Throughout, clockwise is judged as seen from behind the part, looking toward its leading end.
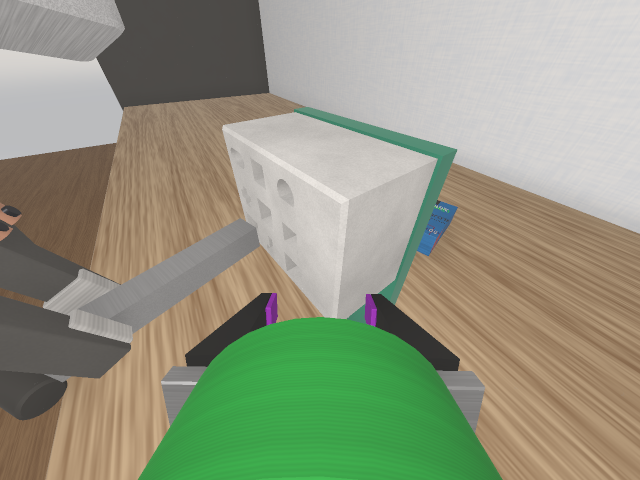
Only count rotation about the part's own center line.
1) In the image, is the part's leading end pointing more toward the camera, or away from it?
Away
